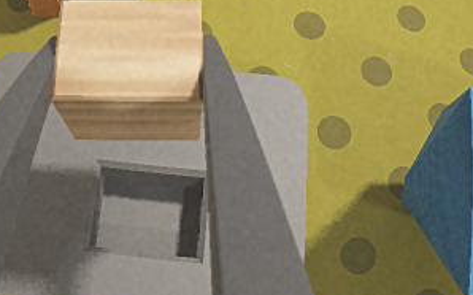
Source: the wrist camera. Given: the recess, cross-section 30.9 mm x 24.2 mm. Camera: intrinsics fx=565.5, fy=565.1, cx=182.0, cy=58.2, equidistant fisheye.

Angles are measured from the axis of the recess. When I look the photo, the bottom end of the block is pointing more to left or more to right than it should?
right

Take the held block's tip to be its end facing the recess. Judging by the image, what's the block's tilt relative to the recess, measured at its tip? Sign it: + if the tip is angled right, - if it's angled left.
2°

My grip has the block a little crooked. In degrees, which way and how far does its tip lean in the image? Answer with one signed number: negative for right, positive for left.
-2°

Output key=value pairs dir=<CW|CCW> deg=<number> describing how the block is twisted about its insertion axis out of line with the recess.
dir=CCW deg=6

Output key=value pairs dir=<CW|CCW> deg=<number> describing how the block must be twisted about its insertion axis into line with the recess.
dir=CW deg=6

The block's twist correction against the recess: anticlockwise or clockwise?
The twist correction is clockwise.

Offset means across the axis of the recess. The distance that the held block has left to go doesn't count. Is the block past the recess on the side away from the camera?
Yes

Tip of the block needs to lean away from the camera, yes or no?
No

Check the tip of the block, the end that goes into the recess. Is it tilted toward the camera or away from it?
Away from it

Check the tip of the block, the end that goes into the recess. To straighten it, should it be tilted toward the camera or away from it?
Toward the camera
